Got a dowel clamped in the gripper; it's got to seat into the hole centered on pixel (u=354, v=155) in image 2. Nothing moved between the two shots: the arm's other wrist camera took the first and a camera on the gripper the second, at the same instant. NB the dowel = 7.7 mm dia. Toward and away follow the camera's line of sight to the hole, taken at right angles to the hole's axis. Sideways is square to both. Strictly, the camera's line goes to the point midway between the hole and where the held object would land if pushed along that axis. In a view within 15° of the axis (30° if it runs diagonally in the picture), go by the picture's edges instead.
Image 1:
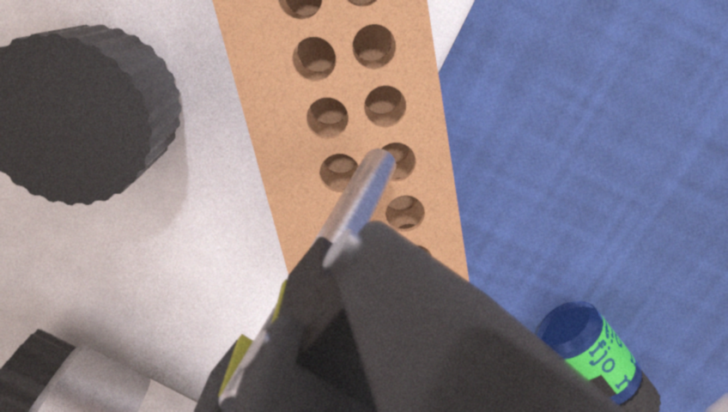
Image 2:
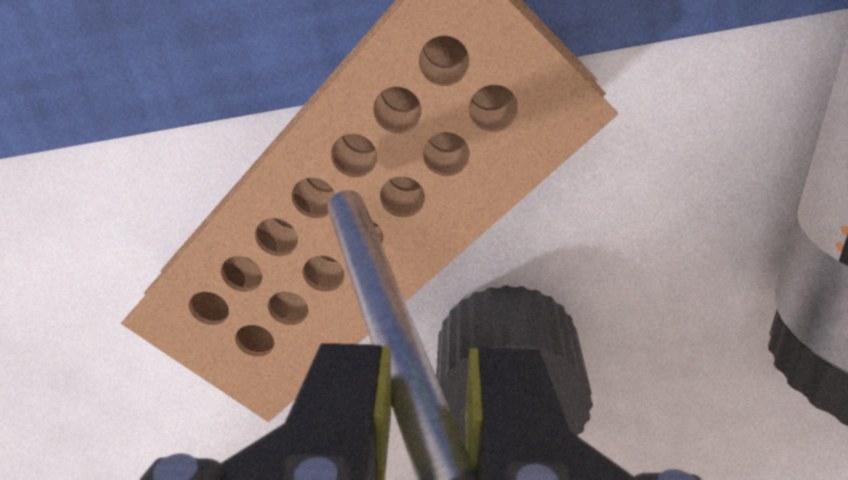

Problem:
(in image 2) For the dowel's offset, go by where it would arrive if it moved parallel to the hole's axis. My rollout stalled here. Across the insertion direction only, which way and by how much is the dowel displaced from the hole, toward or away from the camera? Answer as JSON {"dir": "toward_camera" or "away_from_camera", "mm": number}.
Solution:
{"dir": "away_from_camera", "mm": 5.5}
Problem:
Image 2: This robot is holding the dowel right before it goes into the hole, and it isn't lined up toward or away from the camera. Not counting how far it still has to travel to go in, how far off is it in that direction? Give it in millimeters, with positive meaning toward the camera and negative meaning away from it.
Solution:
-5.5 mm
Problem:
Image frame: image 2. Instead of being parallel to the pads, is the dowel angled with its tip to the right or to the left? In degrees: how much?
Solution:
left, 18°
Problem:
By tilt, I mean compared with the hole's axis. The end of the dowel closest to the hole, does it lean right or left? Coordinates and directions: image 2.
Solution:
It leans left.
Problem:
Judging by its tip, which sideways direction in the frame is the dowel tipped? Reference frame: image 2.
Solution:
Left
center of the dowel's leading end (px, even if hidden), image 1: (380, 162)
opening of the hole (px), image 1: (395, 162)
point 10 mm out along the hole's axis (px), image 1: (398, 174)
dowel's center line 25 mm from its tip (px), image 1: (347, 222)
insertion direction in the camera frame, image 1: [-0.03, -0.37, 0.93]
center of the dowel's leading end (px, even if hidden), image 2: (345, 204)
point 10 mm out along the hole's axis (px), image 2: (347, 174)
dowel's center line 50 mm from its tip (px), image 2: (410, 381)
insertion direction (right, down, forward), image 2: [0.05, -0.49, 0.87]
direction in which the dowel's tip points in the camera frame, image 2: [-0.29, -0.57, 0.77]
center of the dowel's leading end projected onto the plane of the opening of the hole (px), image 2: (353, 180)
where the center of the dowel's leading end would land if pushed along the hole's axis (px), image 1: (377, 148)
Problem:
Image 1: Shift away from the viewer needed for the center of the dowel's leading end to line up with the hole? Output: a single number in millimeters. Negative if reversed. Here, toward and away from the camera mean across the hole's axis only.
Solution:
4.6
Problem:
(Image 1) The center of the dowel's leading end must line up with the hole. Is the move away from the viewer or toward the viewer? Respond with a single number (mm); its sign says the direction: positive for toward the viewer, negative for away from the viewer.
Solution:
-4.6
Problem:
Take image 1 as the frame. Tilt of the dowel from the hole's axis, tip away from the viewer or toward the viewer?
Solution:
toward
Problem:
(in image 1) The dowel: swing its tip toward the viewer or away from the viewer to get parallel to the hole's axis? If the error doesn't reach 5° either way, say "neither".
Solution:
away
